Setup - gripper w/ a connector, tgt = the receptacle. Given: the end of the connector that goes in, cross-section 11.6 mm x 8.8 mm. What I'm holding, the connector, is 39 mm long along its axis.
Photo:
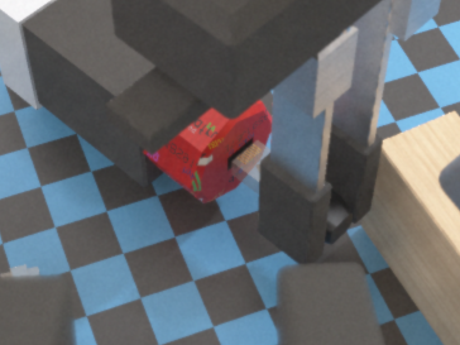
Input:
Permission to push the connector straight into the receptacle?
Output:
Yes. It's lined up and straight, so slide it straight in.

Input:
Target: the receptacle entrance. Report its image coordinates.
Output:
x=240, y=154

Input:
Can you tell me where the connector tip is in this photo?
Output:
x=244, y=156

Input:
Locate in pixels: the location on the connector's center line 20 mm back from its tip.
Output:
x=292, y=192

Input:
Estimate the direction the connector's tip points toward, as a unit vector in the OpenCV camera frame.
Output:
[-0.73, -0.55, 0.41]

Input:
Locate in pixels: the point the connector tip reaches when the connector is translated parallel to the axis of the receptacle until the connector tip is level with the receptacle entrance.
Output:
x=240, y=154

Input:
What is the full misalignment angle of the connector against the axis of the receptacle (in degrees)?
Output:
0
